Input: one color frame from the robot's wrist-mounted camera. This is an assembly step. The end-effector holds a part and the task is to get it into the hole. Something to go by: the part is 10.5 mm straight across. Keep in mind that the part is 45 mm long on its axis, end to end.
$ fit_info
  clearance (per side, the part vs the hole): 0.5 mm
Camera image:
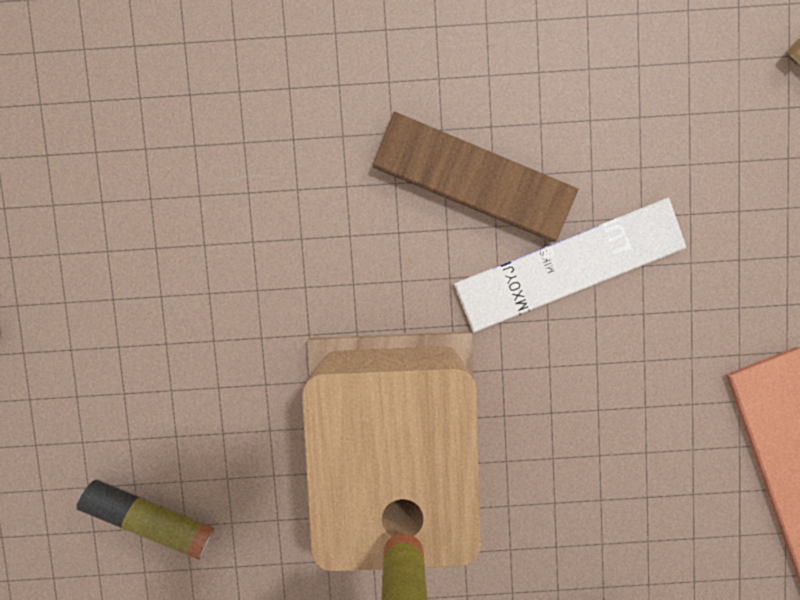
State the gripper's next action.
Swing the part's rear end 3° to the near side, pivoting on its tip. Shift the part 4.5 mm to the near side. Then guide it straight in.
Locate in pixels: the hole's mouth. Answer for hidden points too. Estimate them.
(402, 519)
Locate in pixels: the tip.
(403, 551)
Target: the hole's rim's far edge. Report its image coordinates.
(402, 539)
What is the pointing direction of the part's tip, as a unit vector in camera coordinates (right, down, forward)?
[-0.01, -0.14, 0.99]
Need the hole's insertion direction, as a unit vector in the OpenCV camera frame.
[0.00, -0.09, 1.00]
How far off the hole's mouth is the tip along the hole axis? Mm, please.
7.9 mm
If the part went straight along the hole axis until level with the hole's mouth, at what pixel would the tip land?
(403, 534)
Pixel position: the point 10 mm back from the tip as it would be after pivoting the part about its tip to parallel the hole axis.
(403, 575)
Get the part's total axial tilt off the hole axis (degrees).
3
